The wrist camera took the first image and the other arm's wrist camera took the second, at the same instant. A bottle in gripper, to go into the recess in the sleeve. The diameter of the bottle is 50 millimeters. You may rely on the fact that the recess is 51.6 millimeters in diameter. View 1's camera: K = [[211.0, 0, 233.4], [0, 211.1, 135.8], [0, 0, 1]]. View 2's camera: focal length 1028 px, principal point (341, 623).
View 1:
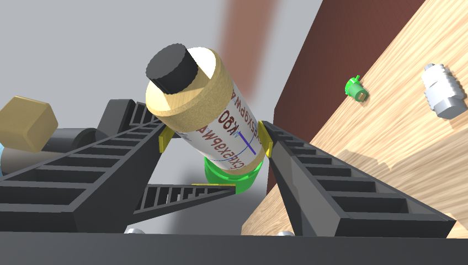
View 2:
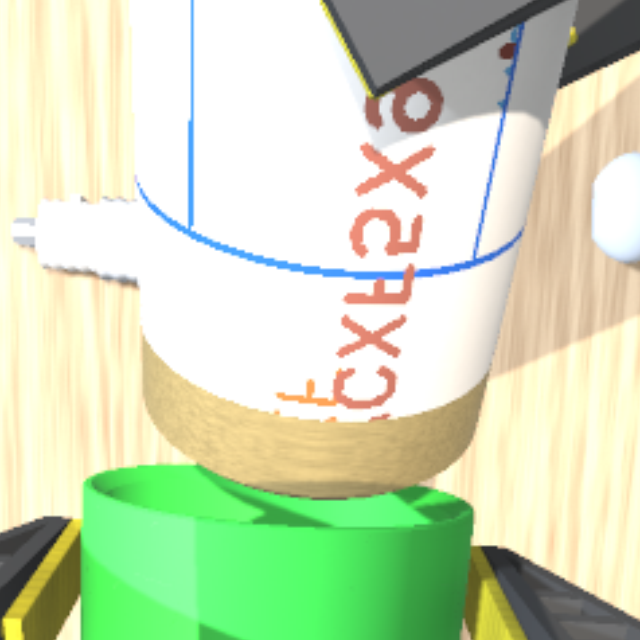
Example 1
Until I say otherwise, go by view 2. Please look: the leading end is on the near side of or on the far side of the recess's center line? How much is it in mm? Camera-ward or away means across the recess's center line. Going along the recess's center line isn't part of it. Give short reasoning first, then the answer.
View 2: leading end at (311, 405), recess at (281, 490)
View 1: leading end at (240, 149), recess at (234, 152)
Let g be the gap along the axis, d the offset away from view 2's camera, and s the offset to the right in view 2
s ≈ 3.7 mm
In view 2 it looks 13.0 mm out along the axis: 0.99 g + 0.15 d = 13.0
In view 1 it looks 5.4 mm across the axis (right is positive): 0.99 d + 0.16 s = 5.4
Solving: g = 12.4 mm, d = 4.9 mm
Answer: 4.9 mm to the far side
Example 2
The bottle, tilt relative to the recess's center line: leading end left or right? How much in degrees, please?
1 degree left
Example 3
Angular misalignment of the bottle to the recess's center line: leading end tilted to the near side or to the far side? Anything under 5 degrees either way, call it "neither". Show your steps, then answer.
If it were straight, the bottle would be seen about 86° from end-on
It's seen about 57° from end-on
Its back end leans 86 - 57 = 29° to the near side, so its leading end points to the far side
Answer: Far side
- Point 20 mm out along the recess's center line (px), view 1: (236, 141)
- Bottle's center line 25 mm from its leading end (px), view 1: (229, 136)
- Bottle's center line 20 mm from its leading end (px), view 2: (324, 281)
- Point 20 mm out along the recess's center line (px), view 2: (290, 353)
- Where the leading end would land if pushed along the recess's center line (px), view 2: (305, 487)
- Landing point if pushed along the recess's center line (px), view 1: (239, 155)
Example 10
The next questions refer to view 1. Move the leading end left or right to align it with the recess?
Left
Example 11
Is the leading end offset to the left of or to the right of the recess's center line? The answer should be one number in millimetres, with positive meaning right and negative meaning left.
5.5
